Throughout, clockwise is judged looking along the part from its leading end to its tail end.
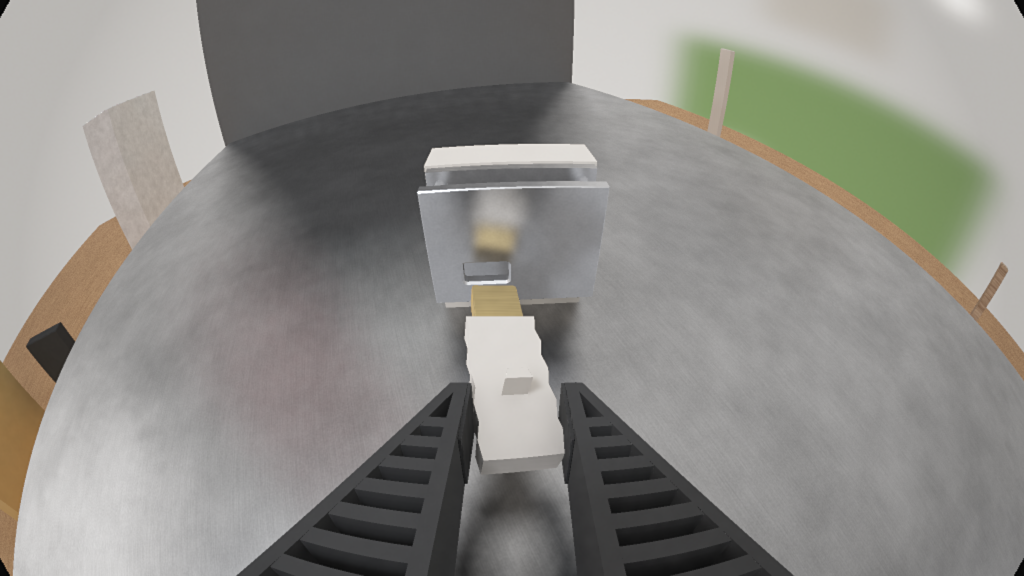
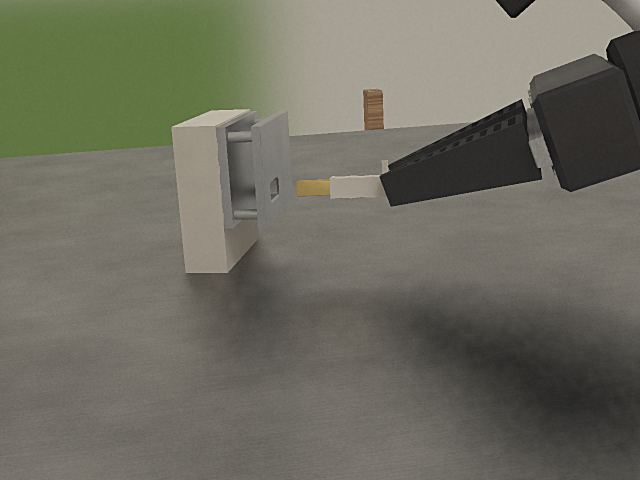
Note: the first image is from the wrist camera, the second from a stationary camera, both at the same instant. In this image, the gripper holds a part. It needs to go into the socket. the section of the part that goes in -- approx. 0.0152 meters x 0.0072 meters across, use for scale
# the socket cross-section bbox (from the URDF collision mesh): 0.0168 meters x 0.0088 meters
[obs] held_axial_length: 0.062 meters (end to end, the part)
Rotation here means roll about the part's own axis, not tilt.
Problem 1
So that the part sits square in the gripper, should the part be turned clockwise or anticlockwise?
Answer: clockwise
